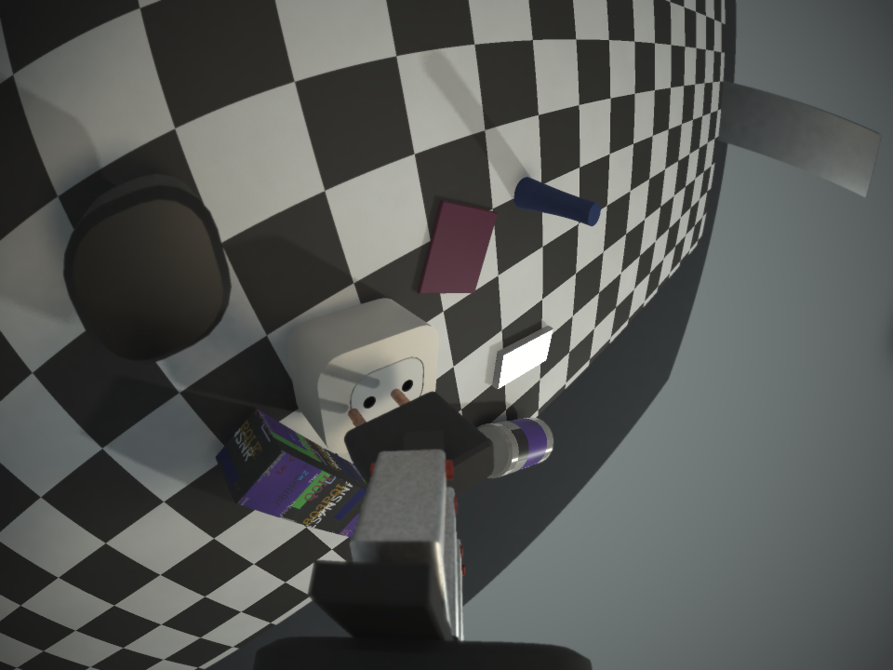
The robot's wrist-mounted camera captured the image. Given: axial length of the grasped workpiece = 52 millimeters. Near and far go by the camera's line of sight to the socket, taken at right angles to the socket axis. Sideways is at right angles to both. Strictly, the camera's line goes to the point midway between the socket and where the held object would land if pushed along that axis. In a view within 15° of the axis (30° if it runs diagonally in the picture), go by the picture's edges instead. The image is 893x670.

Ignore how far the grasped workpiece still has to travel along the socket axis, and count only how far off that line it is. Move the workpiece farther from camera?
Yes
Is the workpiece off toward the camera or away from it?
toward
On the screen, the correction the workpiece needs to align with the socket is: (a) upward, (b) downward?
(a) upward
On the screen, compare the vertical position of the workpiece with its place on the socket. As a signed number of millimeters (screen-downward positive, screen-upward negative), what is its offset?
+6.7 mm
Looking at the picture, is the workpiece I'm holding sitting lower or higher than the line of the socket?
lower
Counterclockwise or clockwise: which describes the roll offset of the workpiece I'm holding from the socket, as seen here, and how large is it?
Counterclockwise, 8°.
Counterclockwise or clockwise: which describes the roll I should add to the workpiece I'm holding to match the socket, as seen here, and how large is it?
Clockwise, 8°.
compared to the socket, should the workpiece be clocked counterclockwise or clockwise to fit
clockwise
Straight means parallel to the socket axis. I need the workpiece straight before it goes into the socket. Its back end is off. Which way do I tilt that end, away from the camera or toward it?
Away from the camera.
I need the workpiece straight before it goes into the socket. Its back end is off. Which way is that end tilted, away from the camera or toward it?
Toward the camera.
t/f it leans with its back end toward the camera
true
